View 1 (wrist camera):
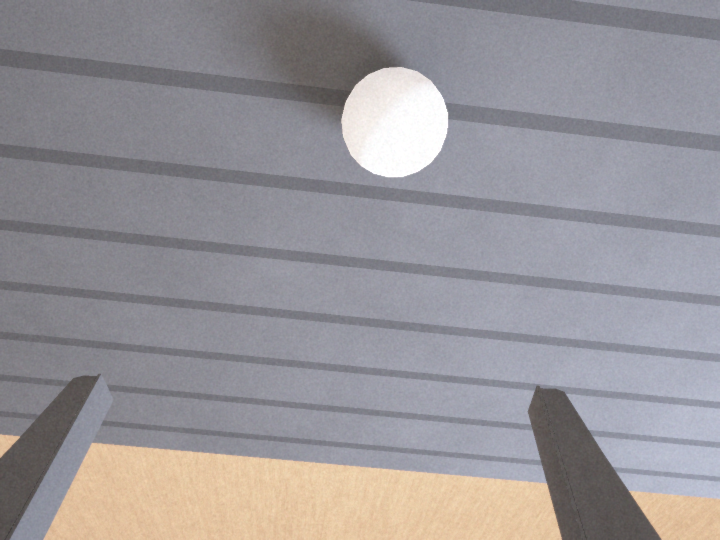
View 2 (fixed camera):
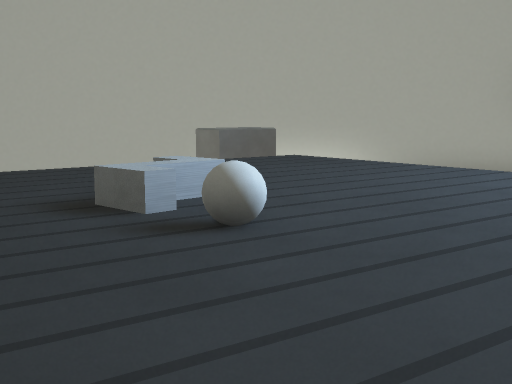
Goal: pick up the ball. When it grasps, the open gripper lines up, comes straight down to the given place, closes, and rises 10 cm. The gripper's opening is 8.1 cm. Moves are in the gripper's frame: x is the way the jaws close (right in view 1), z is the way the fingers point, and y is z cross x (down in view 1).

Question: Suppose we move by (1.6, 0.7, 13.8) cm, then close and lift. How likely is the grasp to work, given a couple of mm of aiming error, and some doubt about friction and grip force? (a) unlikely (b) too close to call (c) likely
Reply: c

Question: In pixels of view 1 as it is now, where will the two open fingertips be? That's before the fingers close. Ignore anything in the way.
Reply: (292, 130) and (489, 133)

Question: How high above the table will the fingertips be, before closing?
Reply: 2.6 cm

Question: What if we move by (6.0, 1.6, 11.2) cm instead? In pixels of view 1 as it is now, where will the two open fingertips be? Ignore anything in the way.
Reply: (400, 180) and (614, 184)

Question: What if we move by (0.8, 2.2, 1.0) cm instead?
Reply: (186, 414) and (533, 424)

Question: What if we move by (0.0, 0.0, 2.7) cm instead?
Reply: (156, 294) and (504, 302)
